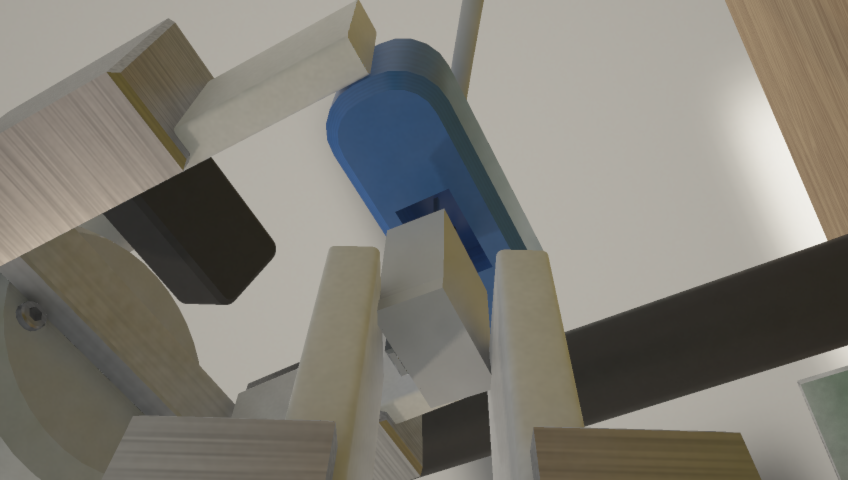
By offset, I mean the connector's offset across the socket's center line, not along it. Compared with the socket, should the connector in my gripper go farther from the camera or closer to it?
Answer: It should go farther from the camera.
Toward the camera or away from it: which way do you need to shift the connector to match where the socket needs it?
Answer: Away
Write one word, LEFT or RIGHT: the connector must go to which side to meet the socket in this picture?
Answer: RIGHT
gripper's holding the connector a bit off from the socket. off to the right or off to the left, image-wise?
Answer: to the left
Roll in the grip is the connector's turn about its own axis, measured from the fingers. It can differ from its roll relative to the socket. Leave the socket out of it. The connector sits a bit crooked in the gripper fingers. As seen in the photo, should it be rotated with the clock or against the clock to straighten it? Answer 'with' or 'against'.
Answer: with
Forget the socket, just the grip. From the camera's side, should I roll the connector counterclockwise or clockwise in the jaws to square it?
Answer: clockwise
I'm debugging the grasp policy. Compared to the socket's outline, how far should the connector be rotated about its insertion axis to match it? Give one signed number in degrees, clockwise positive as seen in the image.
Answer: -2°
